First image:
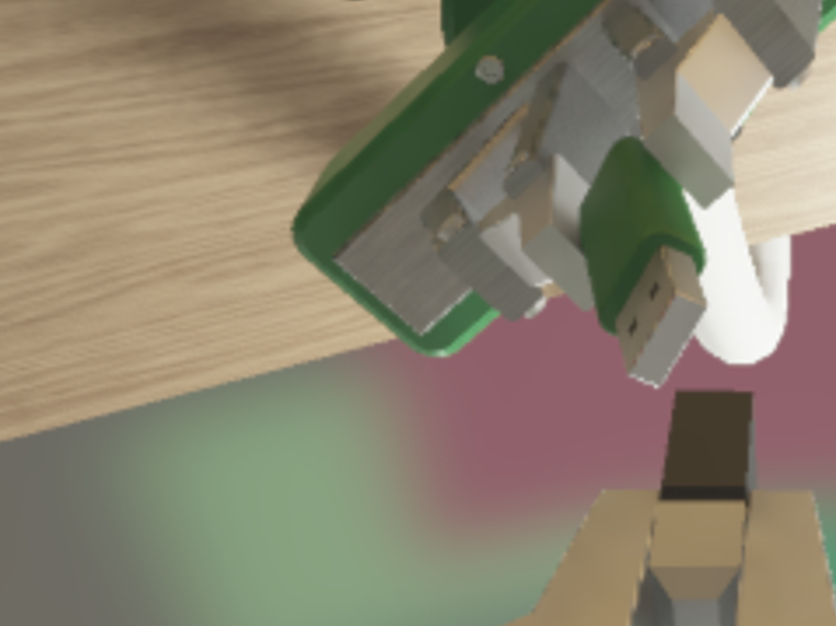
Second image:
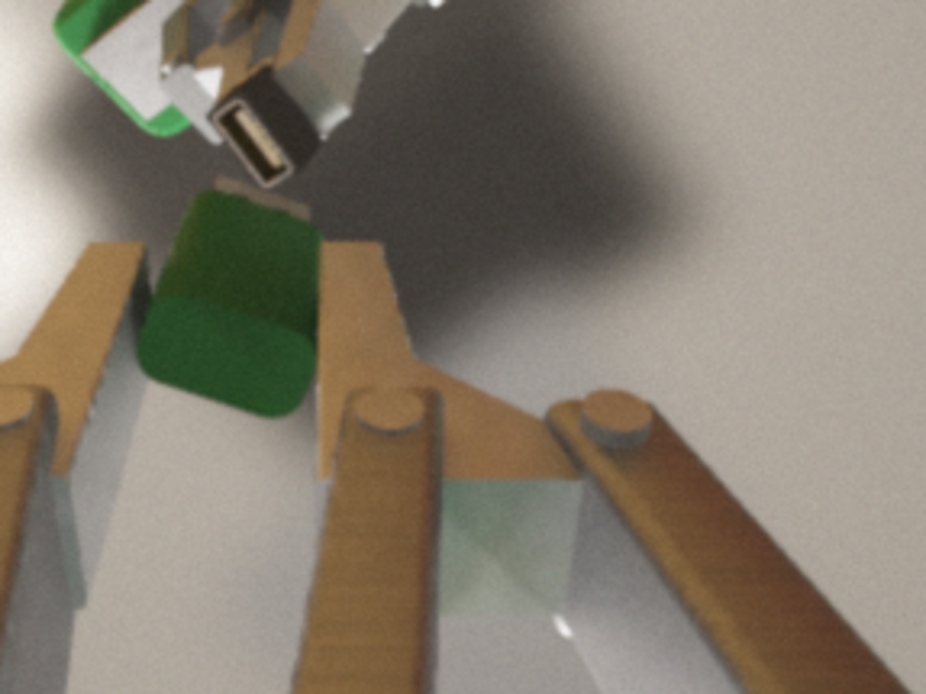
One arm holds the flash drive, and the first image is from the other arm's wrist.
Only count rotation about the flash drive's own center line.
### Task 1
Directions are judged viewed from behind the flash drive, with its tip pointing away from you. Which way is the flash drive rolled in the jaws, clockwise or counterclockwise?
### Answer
Clockwise

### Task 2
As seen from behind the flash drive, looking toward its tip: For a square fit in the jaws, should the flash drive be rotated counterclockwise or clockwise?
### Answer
Counterclockwise

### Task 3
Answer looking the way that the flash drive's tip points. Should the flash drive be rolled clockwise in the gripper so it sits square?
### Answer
No
